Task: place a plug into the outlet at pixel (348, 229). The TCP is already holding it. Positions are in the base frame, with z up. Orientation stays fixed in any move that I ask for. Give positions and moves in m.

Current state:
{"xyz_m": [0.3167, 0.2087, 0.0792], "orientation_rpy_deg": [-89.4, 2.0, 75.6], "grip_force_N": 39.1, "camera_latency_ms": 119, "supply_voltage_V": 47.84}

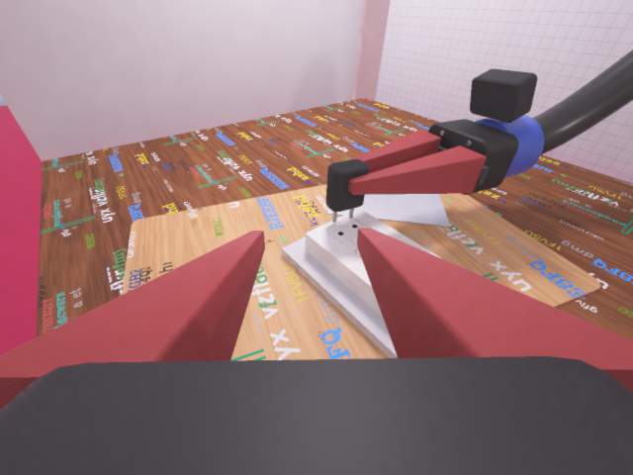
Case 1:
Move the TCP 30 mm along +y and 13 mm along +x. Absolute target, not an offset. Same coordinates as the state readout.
[0.3297, 0.2387, 0.0792]
